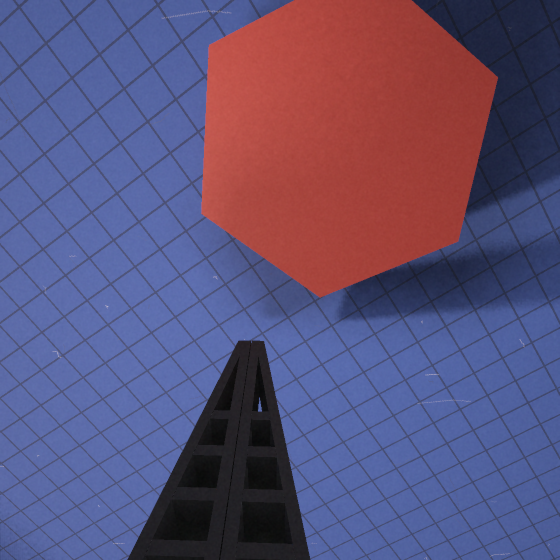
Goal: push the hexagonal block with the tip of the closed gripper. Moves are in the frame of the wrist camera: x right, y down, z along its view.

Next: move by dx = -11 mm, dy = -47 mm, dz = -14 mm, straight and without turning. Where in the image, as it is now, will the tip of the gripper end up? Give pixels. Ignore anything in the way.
[205, 187]

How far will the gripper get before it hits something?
About 33 mm

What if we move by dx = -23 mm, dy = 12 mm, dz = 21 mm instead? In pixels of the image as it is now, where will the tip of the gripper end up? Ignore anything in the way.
[189, 381]

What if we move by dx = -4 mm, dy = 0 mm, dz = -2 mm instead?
[239, 361]

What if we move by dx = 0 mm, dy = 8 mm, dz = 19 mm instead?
[256, 372]

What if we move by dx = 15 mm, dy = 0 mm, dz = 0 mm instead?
[301, 360]
